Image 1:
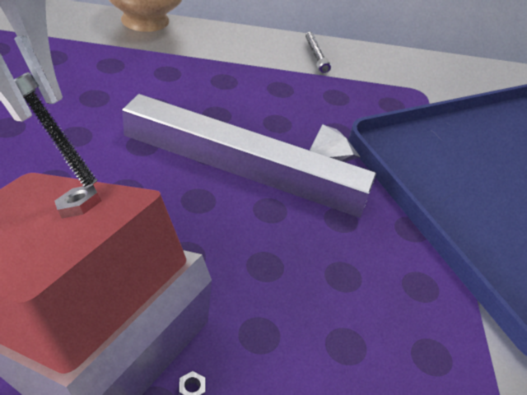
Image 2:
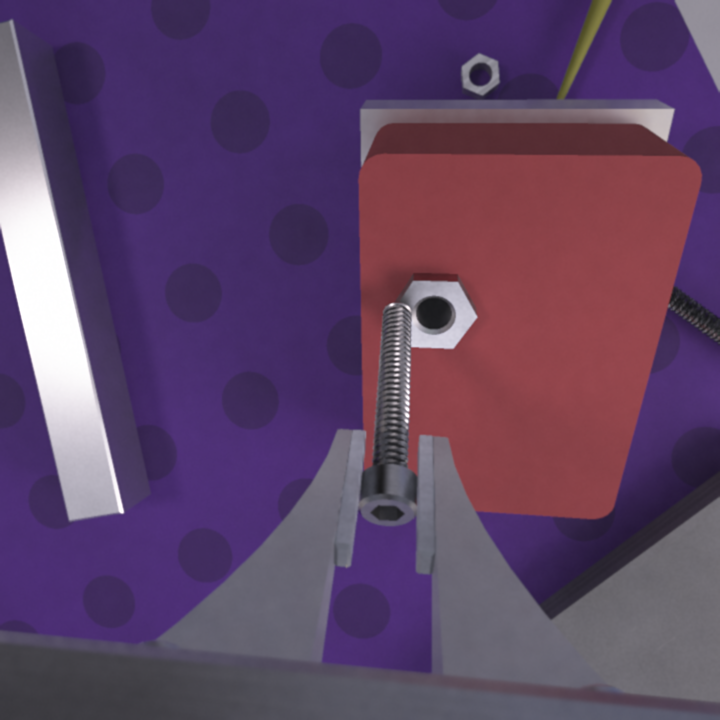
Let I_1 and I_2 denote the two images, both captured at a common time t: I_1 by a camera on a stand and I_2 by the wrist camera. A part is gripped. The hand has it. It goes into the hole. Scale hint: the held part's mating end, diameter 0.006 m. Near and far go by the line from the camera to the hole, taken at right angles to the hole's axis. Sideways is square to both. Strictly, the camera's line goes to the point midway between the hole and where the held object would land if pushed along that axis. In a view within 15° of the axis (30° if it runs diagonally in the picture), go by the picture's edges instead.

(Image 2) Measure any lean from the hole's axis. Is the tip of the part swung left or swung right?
It's swung left.

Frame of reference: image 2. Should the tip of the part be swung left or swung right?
It should be swung right.

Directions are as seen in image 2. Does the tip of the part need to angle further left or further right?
Further right

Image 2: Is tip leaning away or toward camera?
toward

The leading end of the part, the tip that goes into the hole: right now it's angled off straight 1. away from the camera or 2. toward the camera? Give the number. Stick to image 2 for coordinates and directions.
2

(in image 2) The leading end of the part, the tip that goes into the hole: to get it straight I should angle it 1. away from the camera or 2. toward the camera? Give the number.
1

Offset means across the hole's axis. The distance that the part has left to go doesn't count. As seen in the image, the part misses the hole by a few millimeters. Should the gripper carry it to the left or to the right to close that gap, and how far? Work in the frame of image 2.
To the right, 7.3 mm

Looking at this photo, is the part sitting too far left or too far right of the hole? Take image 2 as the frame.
It's sitting too far left.

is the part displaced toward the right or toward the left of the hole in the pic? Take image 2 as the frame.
toward the left

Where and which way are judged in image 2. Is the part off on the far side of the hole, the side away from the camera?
No

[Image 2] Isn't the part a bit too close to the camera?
Yes

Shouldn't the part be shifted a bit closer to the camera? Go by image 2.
No
